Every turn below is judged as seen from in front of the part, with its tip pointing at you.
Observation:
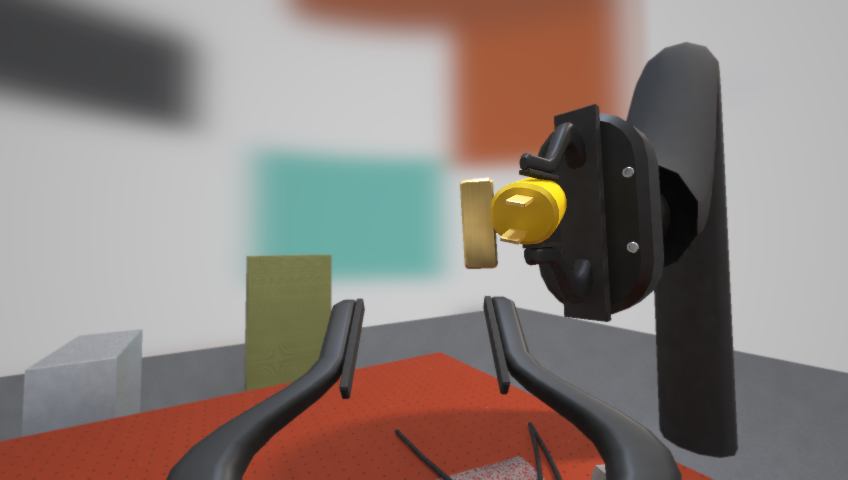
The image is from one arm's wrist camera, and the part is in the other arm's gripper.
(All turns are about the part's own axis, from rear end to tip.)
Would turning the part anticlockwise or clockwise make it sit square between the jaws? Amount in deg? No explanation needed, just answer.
15.0° anticlockwise

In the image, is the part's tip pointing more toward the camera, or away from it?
toward

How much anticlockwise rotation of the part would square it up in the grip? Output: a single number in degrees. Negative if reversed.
15.0
